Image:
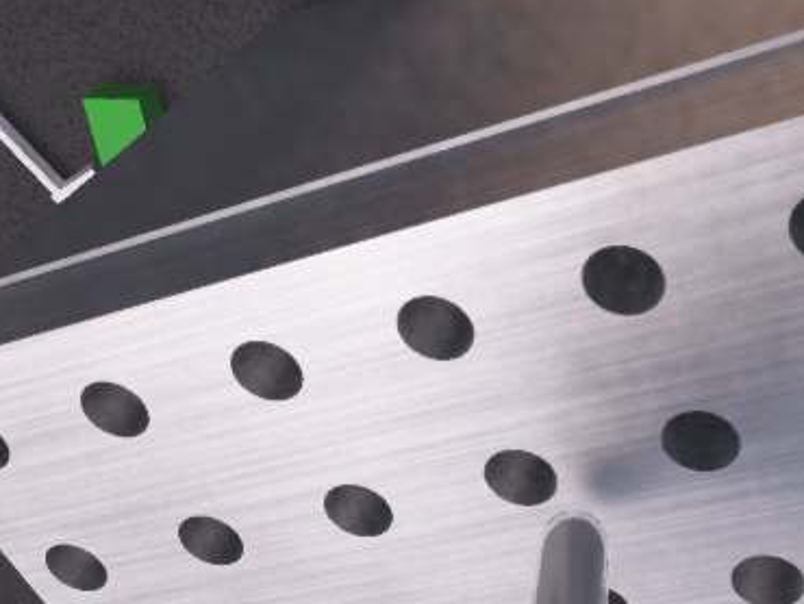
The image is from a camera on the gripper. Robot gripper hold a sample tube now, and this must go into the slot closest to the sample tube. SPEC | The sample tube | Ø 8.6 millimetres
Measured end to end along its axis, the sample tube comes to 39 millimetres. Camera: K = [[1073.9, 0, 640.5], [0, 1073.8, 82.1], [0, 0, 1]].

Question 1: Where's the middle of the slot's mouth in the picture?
(520, 478)
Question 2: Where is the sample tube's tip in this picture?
(576, 519)
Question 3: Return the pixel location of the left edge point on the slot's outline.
(484, 467)
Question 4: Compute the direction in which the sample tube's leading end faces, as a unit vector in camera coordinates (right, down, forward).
[0.02, -0.45, 0.89]
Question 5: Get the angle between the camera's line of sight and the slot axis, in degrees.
48°
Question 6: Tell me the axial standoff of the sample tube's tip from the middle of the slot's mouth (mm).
4.6 mm
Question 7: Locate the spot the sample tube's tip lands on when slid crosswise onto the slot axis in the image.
(511, 506)
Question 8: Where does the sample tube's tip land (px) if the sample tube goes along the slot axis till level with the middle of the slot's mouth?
(583, 490)
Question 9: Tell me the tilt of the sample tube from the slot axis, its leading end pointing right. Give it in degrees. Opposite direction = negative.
-7
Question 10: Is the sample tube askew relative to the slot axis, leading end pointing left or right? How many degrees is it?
left, 7°
